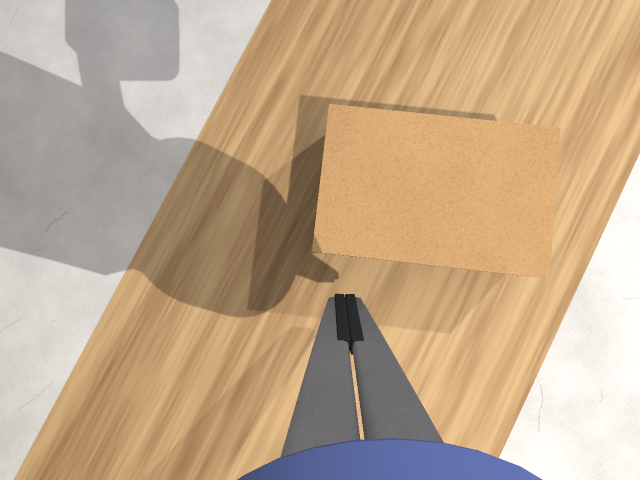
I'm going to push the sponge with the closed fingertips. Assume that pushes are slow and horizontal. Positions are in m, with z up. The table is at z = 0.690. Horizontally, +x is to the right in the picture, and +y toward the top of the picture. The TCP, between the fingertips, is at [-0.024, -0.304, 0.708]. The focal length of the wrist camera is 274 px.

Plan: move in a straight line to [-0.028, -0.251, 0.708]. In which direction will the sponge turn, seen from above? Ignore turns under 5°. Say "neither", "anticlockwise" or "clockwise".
clockwise

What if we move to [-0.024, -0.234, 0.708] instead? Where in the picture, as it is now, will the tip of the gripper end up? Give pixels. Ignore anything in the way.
[343, 158]
